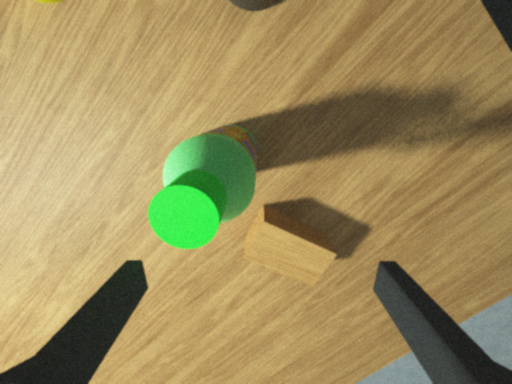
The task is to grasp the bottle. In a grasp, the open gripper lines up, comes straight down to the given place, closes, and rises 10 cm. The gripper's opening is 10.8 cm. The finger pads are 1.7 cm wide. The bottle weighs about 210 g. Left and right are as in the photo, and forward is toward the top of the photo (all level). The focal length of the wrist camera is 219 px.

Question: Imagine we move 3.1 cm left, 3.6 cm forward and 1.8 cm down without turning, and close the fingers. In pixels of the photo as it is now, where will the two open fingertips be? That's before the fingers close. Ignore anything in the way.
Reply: [88, 190] and [307, 190]

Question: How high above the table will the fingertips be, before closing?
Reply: 13.3 cm

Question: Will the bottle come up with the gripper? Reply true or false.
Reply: true

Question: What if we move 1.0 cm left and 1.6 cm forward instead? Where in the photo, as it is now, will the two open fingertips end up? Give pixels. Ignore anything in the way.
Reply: [116, 245] and [359, 246]

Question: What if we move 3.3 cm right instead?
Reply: [214, 275] and [447, 276]

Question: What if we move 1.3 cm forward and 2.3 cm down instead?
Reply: [161, 226] and [359, 226]

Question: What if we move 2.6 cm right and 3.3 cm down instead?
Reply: [214, 238] and [392, 238]

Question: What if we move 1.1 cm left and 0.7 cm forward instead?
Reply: [120, 263] and [354, 264]

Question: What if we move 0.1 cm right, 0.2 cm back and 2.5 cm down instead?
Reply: [168, 248] and [355, 248]

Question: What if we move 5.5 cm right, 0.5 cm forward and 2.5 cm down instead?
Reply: [260, 237] and [453, 238]
